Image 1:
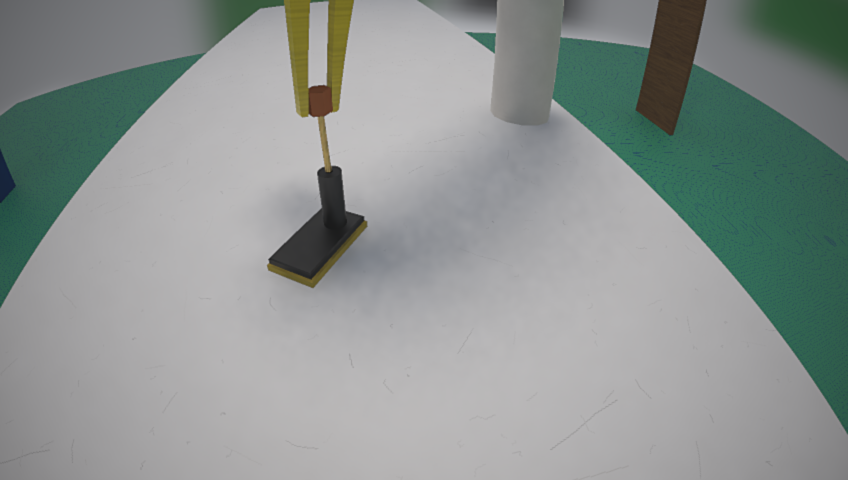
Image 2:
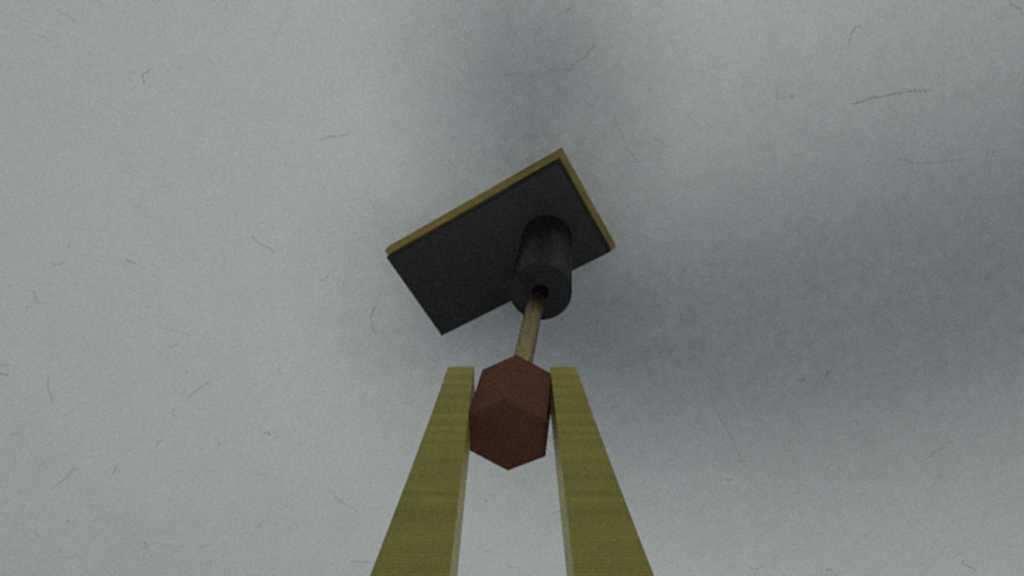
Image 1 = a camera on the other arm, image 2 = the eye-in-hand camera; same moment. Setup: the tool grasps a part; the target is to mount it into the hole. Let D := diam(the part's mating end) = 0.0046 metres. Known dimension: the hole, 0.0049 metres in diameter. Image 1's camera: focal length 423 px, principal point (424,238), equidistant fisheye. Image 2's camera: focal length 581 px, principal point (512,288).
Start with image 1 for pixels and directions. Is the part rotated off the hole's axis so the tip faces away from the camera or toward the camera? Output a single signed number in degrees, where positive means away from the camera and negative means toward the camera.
1
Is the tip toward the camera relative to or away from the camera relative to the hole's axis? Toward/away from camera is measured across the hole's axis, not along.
toward
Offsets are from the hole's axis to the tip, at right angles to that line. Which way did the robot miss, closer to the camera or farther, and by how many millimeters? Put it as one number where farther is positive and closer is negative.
-1.8 mm
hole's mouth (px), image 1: (329,171)
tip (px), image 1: (328,170)
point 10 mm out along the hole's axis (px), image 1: (327,158)
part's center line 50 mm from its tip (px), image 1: (319,102)
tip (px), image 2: (536,299)
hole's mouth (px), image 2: (540,292)
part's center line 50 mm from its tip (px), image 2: (513,407)
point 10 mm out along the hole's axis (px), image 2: (538,308)
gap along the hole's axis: 0.19 cm
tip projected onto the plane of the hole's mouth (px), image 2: (536,296)
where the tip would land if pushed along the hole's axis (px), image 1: (328,172)
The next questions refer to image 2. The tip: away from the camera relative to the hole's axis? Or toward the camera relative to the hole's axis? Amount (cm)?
away, 0.16 cm
